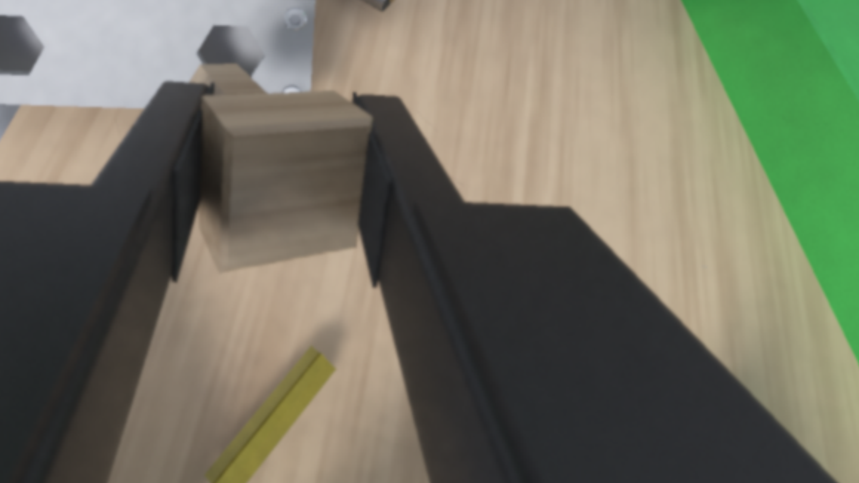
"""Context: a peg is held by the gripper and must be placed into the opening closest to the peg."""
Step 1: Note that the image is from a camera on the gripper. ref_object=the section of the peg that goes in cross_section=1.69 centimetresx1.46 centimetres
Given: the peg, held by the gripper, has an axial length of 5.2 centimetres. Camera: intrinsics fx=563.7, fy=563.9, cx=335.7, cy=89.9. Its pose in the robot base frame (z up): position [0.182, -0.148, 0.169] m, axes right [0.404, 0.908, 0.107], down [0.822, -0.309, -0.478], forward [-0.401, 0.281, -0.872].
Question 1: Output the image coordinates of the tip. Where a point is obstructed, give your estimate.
(216, 93)
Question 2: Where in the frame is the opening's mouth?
(230, 54)
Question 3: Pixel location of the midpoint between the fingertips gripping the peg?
(281, 127)
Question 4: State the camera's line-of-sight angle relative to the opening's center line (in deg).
14.4°
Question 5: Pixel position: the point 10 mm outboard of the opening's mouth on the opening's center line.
(227, 63)
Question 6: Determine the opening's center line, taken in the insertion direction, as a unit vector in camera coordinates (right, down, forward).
[-0.09, -0.29, 0.95]
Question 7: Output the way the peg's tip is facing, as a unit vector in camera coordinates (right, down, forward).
[-0.43, -0.30, 0.85]
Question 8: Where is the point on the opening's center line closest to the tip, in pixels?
(217, 88)
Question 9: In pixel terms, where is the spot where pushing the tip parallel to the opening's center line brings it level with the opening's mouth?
(229, 58)
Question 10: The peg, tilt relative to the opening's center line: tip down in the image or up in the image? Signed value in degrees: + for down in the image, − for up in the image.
-2.0
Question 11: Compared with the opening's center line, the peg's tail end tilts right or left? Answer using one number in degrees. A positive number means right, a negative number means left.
20.2
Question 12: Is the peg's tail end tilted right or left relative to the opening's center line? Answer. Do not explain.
right
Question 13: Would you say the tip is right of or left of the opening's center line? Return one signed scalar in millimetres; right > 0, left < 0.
-0.4
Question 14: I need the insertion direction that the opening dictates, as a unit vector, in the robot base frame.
[-0.66, 0.28, -0.70]
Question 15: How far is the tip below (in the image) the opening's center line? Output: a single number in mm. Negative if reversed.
1.2
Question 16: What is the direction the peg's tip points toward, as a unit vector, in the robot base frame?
[-0.76, -0.06, -0.65]
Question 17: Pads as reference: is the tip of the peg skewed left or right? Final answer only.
left
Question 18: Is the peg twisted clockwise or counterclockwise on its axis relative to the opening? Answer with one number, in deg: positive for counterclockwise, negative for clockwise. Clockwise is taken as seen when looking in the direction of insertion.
-1.9
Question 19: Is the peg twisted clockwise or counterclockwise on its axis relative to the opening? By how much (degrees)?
clockwise, 1.9°
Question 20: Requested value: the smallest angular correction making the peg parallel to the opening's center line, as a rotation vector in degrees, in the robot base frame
[13, -6, -14]
